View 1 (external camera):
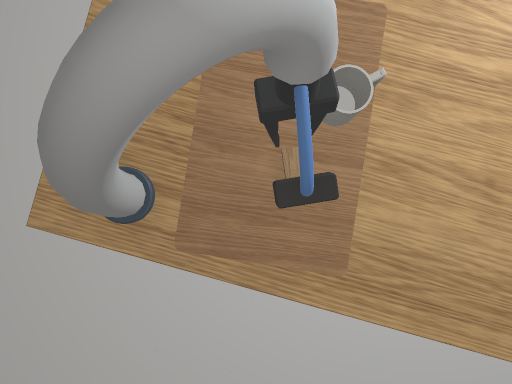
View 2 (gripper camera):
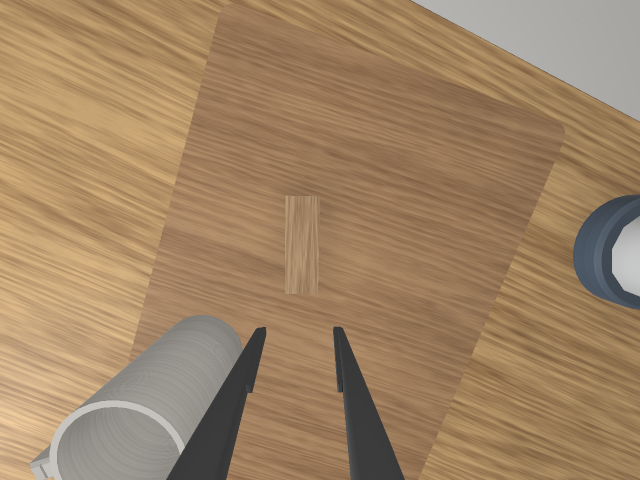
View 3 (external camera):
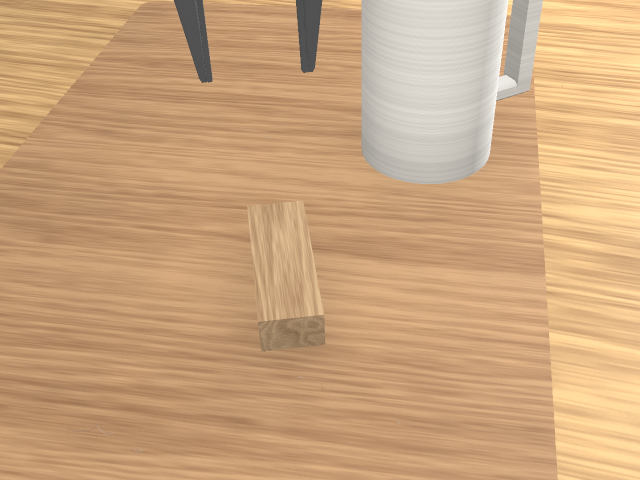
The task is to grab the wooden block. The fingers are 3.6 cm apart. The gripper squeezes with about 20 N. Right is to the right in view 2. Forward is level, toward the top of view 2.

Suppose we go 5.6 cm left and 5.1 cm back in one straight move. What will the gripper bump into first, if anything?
The mug
